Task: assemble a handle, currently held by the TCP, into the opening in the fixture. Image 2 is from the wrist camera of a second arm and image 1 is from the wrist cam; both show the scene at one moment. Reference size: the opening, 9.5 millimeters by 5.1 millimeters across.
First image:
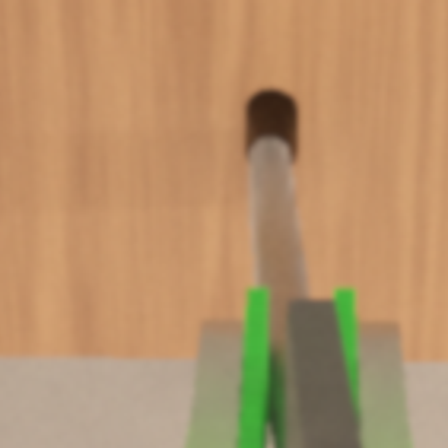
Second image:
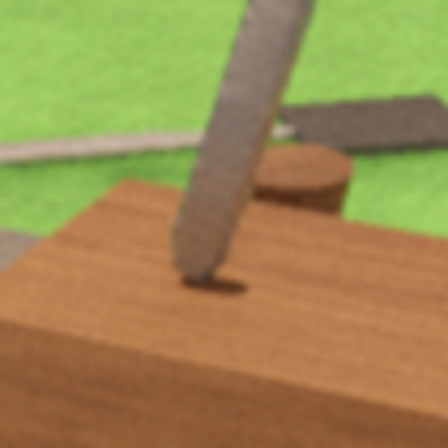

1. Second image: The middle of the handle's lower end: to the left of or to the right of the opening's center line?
left
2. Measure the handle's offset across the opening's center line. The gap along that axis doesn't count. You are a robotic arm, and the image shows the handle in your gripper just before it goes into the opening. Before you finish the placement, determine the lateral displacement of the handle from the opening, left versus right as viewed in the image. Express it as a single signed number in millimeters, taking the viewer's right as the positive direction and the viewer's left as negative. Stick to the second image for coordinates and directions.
-3 mm
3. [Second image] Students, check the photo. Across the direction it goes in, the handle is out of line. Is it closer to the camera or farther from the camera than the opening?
Farther
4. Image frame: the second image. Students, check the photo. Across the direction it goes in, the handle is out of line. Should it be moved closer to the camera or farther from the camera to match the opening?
Closer
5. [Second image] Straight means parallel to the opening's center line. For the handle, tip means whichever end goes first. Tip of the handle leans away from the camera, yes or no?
Yes
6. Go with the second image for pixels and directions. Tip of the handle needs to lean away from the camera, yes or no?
No
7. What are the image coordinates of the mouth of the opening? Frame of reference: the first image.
[271, 131]
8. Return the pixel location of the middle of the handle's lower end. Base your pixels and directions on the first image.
[268, 168]
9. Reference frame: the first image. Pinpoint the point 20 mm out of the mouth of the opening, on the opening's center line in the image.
[266, 258]
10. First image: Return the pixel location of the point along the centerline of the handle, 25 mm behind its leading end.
[277, 255]
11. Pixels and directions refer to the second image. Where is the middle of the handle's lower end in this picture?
[189, 272]
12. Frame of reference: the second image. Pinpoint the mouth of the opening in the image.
[213, 284]
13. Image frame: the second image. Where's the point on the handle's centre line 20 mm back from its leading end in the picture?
[236, 136]
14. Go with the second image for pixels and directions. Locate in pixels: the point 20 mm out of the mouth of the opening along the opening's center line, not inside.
[222, 131]
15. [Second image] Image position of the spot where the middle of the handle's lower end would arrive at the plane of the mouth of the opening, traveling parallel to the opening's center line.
[189, 279]
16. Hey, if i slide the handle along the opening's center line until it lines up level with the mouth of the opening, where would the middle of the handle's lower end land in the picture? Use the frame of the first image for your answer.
[268, 163]
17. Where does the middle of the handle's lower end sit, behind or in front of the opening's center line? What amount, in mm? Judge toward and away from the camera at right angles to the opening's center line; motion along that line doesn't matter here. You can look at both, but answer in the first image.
4 mm behind
